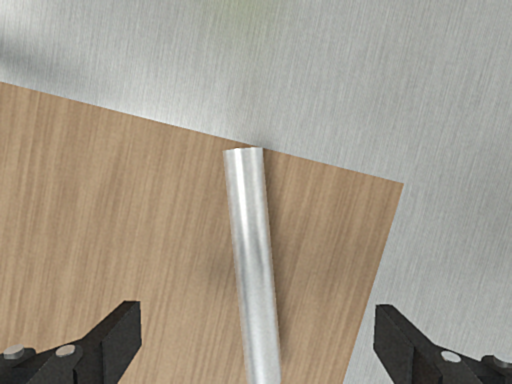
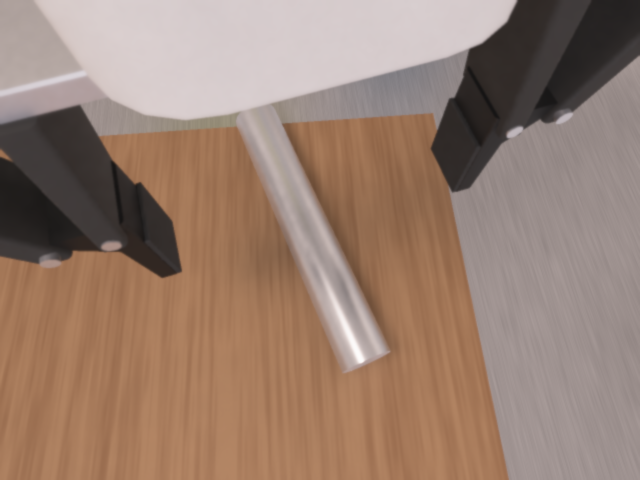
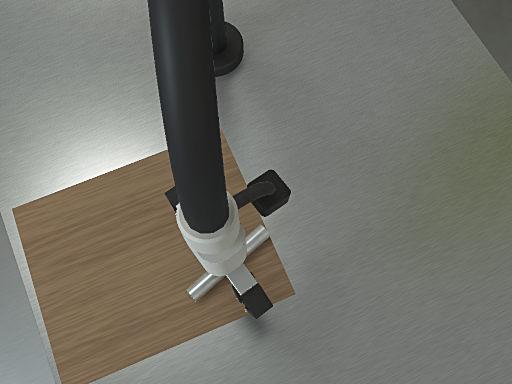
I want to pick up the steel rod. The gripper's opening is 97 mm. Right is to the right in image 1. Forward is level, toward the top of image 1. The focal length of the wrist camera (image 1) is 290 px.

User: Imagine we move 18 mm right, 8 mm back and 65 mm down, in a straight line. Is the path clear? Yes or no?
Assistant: No
